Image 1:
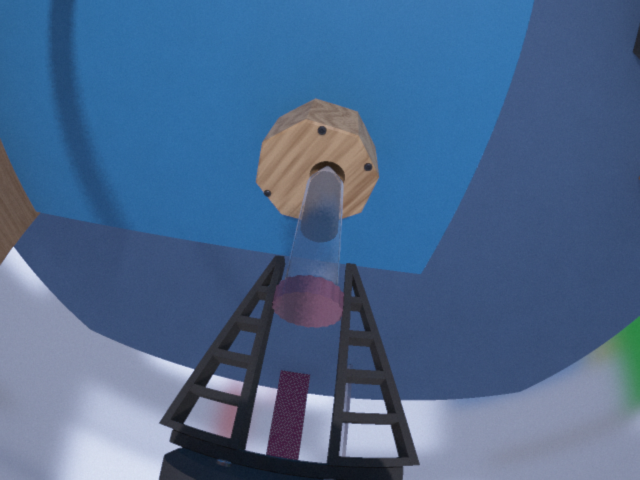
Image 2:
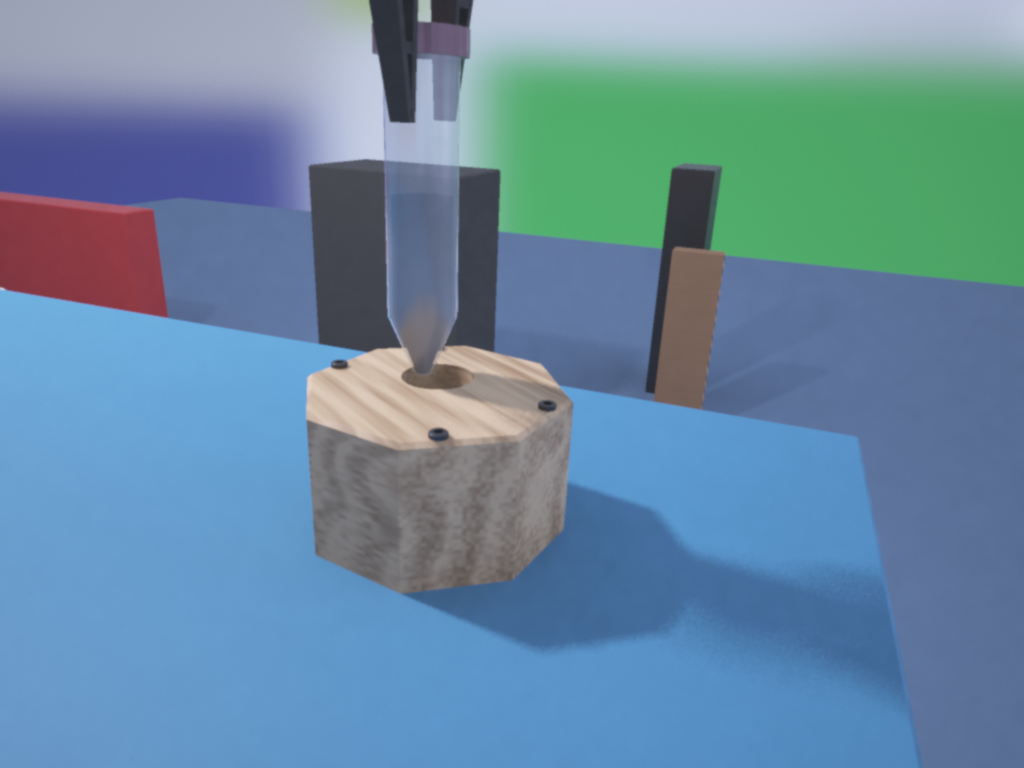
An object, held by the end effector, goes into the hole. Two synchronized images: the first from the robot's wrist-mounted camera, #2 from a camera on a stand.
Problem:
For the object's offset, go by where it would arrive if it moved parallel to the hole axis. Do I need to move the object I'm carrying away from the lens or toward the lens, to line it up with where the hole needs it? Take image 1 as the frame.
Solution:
I need to move it away from the lens.
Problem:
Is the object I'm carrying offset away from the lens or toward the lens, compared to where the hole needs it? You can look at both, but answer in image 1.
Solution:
It's offset toward the lens.
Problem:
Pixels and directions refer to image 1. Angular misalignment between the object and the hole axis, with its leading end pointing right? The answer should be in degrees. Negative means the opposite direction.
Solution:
-1
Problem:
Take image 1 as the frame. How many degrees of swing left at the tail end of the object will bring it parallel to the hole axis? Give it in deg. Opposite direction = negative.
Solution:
1
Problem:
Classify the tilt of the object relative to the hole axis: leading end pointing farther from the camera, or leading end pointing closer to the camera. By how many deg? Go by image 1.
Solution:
Farther, 1 degree
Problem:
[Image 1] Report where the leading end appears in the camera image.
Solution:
[327, 170]
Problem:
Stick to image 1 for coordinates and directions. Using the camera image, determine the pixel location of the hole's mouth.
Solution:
[327, 176]
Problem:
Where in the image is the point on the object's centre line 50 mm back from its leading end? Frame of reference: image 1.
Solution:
[321, 209]
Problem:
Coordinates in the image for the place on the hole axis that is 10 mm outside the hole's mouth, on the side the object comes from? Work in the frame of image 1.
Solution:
[326, 183]
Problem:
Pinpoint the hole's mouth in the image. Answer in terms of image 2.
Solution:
[437, 376]
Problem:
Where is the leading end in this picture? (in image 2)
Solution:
[422, 373]
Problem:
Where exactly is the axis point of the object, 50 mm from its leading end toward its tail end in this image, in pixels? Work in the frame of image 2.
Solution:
[422, 247]
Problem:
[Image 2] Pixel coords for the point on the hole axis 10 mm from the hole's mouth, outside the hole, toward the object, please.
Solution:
[437, 352]
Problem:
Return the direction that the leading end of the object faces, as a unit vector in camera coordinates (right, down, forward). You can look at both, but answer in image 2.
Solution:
[-0.04, 0.94, 0.35]
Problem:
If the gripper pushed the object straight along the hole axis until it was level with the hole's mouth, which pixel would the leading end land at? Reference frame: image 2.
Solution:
[422, 373]
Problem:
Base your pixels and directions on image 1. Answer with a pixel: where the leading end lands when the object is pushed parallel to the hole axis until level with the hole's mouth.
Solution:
[327, 169]
